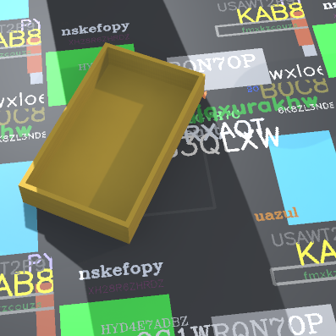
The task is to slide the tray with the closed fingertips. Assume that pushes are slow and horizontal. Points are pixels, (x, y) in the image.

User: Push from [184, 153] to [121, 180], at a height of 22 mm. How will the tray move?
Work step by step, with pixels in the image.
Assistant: In the image, it goes mostly left.
The center of mass is at [116, 139]. Projected to the push's height, it's at [116, 130].
The push's line passes below the center of mass.
Pushing left, below the center of mass, turns it clockwise.
Answer: It slides, and turns clockwise by about 15° (seen from above).
